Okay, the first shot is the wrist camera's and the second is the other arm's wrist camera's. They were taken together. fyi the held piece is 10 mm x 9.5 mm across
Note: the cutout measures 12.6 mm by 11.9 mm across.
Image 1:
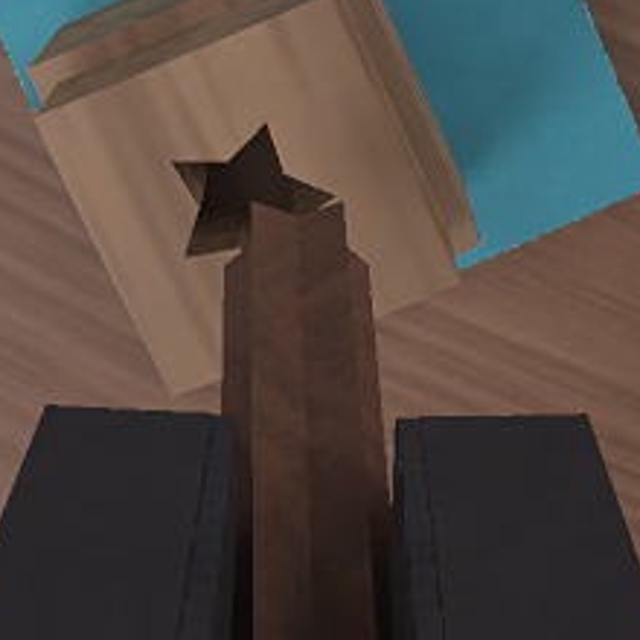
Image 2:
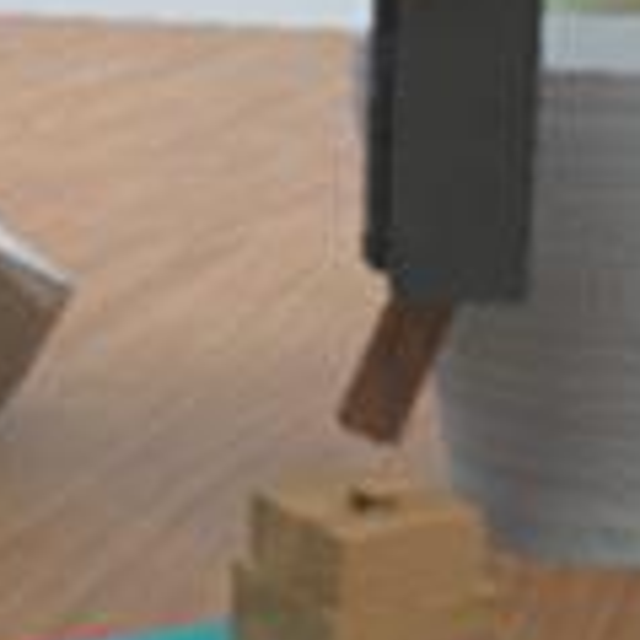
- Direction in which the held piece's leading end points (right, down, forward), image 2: [-0.36, 0.92, 0.16]

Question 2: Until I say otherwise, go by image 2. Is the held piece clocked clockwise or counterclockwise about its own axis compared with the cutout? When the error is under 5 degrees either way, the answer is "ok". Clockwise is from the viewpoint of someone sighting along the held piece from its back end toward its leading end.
Clockwise
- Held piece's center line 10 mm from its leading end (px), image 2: [390, 373]
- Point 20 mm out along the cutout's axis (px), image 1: [231, 303]
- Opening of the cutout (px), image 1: [247, 204]
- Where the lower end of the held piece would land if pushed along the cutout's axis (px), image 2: [361, 493]
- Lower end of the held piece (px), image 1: [296, 247]
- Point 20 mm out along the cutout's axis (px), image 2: [371, 371]
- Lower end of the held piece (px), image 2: [364, 434]
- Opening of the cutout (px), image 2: [366, 501]

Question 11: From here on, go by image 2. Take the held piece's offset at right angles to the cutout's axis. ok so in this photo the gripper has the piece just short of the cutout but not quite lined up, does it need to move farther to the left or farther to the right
farther to the right

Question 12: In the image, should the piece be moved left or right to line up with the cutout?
Right

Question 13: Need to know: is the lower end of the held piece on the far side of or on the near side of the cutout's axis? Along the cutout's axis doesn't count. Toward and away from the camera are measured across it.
Far side

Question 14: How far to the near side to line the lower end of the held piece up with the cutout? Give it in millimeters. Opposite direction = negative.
3.7

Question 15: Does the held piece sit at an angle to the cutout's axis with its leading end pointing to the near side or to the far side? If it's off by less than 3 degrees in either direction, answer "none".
Near side

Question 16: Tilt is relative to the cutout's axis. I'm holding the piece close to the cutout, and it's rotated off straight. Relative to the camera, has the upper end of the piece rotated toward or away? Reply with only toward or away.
away
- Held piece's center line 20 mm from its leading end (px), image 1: [304, 465]
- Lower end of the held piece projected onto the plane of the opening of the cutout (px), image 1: [299, 206]
